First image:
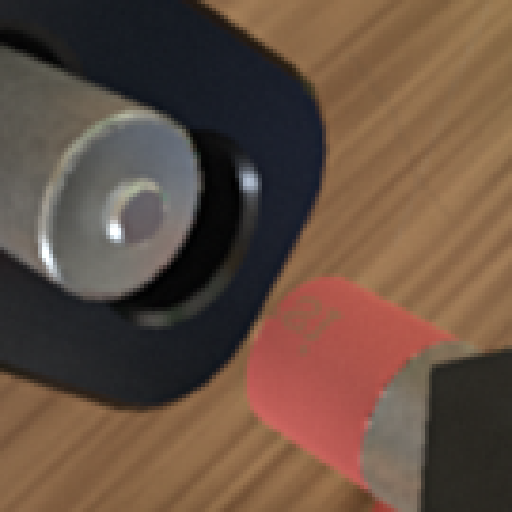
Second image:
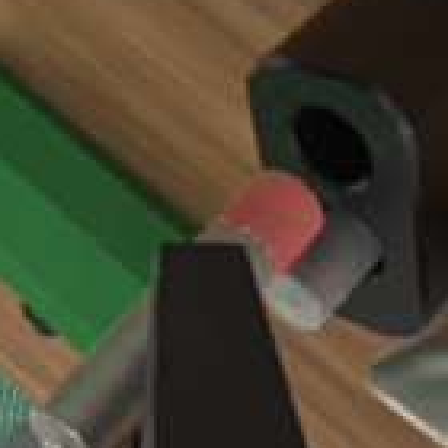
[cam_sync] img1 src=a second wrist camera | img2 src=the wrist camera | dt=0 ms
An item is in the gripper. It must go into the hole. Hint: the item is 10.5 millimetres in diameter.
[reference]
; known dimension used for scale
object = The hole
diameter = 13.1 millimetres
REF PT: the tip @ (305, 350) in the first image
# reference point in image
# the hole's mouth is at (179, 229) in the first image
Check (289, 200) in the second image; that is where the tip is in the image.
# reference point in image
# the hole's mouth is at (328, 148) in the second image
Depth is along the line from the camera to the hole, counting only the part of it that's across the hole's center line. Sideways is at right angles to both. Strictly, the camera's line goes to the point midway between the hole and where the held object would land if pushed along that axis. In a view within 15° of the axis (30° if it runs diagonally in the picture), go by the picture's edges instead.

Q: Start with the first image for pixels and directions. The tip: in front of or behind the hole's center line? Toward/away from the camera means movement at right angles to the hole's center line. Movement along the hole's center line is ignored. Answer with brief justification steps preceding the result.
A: The first image: tip at (305, 350), hole at (179, 229)
The second image: tip at (289, 200), hole at (328, 148)
Let g be the gap along the axis, d the offset away from the first image's camera, and s the offset downward in the first image
s ≈ 3.0 mm
In the first image it looks 10.7 mm out along the axis: 0.71 g + 0.7 d - 0.02 s = 10.7
In the second image it looks 8.2 mm out along the axis: 0.79 g - 0.49 d - 0.38 s = 8.2
Solving: g = 13.1 mm, d = 2.1 mm
Final answer: behind
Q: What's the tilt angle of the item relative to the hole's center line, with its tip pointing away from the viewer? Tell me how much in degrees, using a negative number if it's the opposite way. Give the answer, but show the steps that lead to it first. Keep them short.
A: If it were straight, the item would be seen about 53° from end-on
It's seen about 51° from end-on
Its tail end leans 53 - 51 = 2° toward the viewer, so its tip points away from the viewer
Final answer: 2
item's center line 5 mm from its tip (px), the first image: (359, 383)
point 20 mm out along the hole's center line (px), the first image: (393, 343)
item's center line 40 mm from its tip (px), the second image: (85, 421)
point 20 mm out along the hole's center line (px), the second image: (240, 236)
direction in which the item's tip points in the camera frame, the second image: [0.65, -0.65, 0.39]
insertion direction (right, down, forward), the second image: [0.67, -0.62, 0.41]
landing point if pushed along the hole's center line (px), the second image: (346, 143)
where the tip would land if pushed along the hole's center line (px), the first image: (176, 277)
